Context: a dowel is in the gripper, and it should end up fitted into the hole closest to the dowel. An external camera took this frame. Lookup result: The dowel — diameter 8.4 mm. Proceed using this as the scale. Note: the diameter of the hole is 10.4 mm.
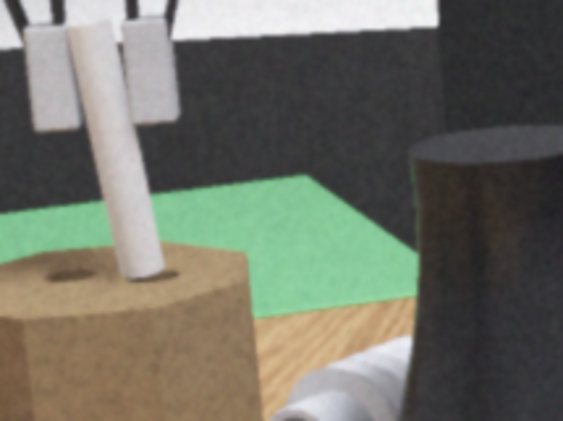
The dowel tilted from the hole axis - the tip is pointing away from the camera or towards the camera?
Away

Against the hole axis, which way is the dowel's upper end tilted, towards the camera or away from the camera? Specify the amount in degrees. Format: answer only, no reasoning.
Towards, 5 deg

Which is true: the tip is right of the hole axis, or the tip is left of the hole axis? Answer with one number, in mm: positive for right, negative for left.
-1.9

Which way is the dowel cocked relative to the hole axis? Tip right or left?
Right

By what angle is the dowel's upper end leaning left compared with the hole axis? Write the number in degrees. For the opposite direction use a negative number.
+6
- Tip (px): (142, 270)
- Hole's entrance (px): (152, 276)
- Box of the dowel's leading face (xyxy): [120, 262, 164, 278]
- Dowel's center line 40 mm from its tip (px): (98, 68)
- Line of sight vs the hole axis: 78 deg
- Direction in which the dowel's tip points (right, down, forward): [0.16, 0.91, 0.37]
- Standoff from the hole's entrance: 1.3 mm
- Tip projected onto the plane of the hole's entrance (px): (143, 277)
